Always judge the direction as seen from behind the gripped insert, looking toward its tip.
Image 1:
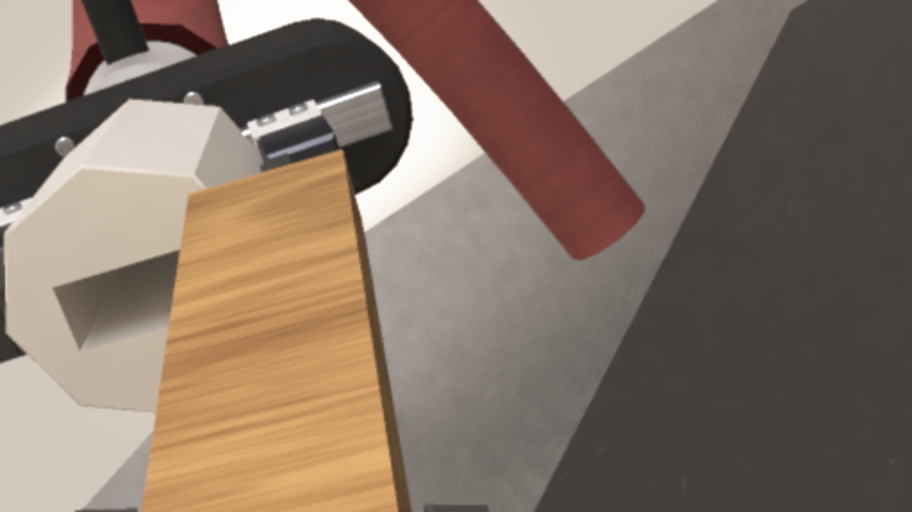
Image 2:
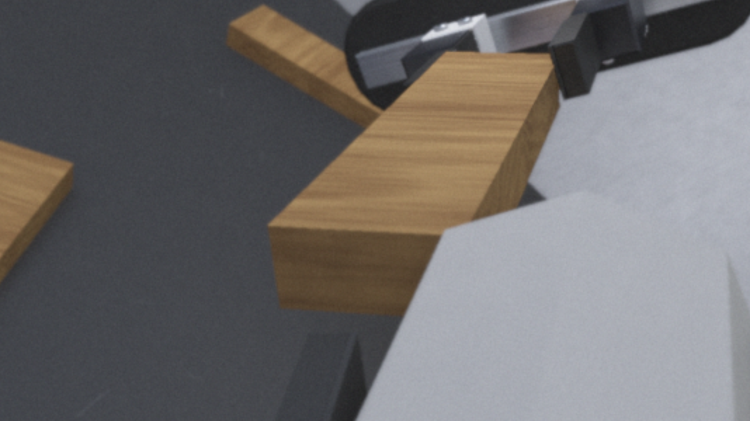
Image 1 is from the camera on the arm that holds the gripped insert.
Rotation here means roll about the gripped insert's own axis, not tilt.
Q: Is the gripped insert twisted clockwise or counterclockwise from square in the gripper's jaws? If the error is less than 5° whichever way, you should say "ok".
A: counterclockwise
